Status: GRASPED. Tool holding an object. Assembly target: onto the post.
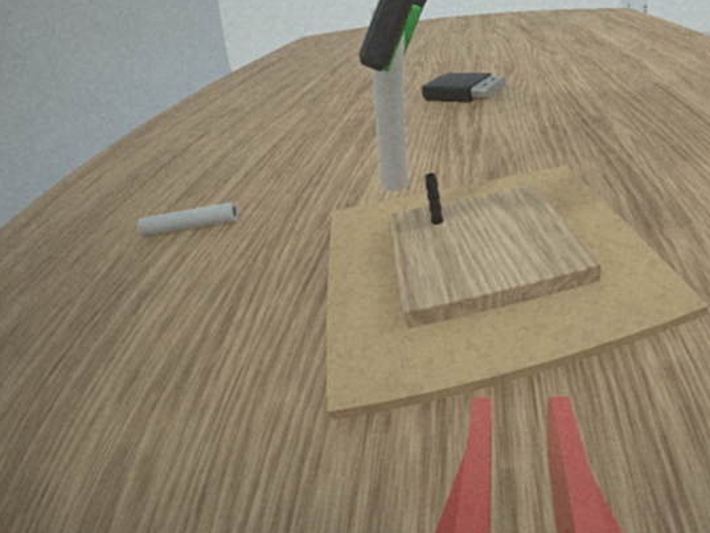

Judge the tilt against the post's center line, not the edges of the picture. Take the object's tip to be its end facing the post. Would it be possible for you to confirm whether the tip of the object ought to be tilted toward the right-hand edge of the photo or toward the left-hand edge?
It ought to be tilted toward the right-hand edge.
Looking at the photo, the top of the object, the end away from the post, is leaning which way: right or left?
right
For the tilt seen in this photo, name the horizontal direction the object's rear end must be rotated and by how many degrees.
Left, 6°
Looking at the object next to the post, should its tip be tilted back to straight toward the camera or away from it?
Its tip should be tilted back toward the camera.
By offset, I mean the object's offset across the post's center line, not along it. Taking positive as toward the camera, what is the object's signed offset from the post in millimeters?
+4.7 mm
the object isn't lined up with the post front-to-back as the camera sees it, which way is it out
forward, toward the camera
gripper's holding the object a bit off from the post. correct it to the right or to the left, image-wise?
to the right
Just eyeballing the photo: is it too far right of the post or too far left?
It's too far left.
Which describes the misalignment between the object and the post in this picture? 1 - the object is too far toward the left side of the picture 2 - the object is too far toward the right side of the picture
1
